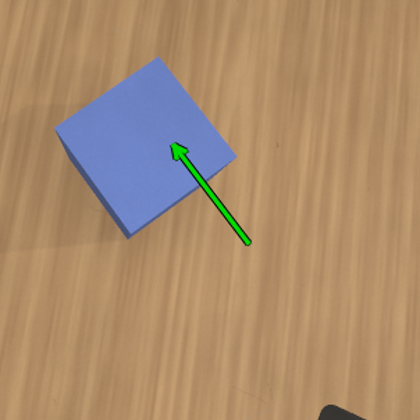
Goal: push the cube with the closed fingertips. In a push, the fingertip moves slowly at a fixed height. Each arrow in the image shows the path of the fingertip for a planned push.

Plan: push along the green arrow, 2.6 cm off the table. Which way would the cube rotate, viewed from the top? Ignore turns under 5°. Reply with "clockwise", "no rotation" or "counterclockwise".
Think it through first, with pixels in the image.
The push goes from (248, 242) to (174, 145).
In the image, it goes mostly up.
The center of mass is at (141, 157).
The push's line passes right of the center of mass.
Pushing up, right of the center of mass, turns it counterclockwise.
Answer: counterclockwise
